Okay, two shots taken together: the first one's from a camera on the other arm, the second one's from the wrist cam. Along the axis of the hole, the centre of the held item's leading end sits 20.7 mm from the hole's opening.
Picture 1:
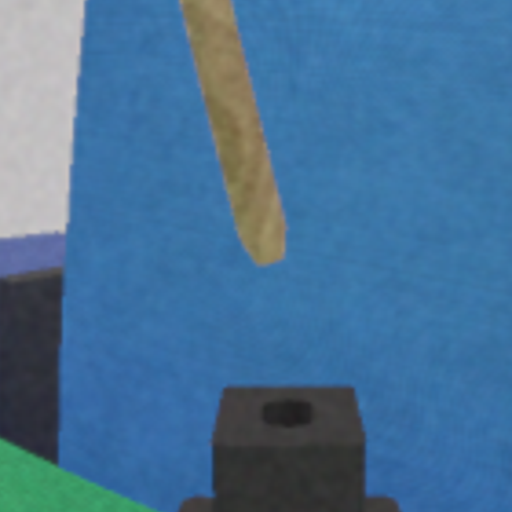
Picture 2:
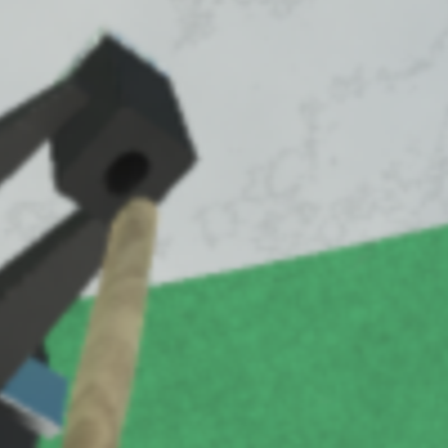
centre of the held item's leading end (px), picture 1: (269, 259)
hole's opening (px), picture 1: (288, 412)
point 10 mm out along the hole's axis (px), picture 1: (288, 342)
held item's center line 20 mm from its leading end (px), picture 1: (232, 112)
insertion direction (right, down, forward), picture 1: [0.00, 0.99, 0.13]
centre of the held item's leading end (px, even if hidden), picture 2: (137, 213)
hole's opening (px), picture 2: (126, 173)
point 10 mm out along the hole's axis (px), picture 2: (132, 199)
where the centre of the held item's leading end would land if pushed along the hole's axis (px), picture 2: (124, 157)
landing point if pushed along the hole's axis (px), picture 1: (270, 406)
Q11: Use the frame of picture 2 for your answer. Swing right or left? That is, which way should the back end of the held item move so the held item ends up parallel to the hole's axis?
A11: right
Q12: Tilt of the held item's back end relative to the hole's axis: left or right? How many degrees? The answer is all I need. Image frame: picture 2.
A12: 9.7° left
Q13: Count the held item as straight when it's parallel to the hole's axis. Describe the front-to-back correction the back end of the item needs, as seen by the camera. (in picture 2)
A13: Leaning away from the camera
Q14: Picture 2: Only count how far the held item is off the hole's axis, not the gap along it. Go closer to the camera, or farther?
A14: Farther.
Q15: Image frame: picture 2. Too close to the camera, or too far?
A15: Too close.
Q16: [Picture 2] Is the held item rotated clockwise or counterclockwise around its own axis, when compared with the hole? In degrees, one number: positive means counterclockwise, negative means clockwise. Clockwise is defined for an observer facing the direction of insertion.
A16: 6.6
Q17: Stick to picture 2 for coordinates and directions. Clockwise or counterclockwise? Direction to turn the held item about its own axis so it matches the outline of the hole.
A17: clockwise
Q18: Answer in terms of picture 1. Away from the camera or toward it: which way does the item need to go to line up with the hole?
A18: toward
